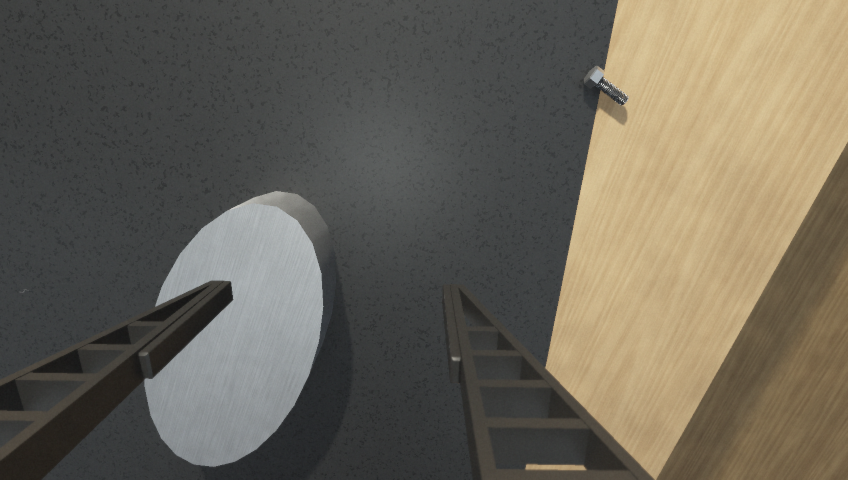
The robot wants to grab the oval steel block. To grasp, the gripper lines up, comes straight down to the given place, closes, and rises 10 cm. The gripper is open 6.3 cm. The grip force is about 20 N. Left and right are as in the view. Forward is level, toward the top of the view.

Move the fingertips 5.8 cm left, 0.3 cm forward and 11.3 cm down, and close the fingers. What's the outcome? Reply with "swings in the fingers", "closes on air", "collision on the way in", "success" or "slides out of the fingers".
slides out of the fingers

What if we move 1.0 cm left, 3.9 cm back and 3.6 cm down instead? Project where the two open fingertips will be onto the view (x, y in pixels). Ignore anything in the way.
(259, 343) and (413, 345)

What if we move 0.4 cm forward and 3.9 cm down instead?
(274, 241) and (438, 244)

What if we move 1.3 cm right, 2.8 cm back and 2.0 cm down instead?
(301, 340) and (473, 343)

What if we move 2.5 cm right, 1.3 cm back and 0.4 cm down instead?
(323, 321) and (521, 324)
